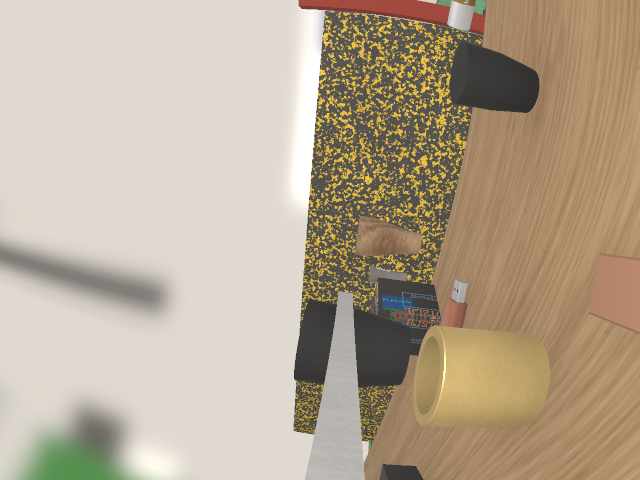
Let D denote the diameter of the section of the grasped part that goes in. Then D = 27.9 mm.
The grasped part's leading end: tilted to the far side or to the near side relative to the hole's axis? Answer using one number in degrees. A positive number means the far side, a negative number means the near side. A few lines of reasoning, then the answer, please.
If it were straight, the grasped part would be seen about 78° from end-on
It's seen about 79° from end-on
Its tail end leans 79 - 78 = 1° to the far side, so its leading end points to the near side
So: -1

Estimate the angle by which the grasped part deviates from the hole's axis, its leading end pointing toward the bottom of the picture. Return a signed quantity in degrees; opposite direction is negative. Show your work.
Leading end at (403, 355)
30 mm back along its center line: (319, 342)
If it were straight, that would be at (319, 344)
The difference has a component of 2.1 px toward the top of the picture
At about 2.81 px/mm, that's 2.1 / 2.81 = 0.7 mm
Its tail end leans asin(0.7 / 30) = 1° that way, so its leading end points toward the bottom of the picture
So: 1

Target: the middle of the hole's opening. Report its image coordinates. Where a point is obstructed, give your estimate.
(427, 375)

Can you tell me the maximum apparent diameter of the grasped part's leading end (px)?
60

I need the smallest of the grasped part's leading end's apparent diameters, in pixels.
12

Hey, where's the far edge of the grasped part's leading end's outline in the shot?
(397, 355)

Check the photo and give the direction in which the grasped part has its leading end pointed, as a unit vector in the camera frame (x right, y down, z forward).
[0.98, 0.16, -0.09]

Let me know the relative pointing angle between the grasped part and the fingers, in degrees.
92

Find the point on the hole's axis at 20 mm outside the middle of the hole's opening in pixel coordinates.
(372, 370)

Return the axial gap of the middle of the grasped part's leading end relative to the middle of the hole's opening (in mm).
9.9

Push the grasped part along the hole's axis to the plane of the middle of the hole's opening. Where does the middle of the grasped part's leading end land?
(429, 358)

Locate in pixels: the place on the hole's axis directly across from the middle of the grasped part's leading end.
(400, 373)

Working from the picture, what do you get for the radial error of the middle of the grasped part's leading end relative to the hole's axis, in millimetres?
6.4
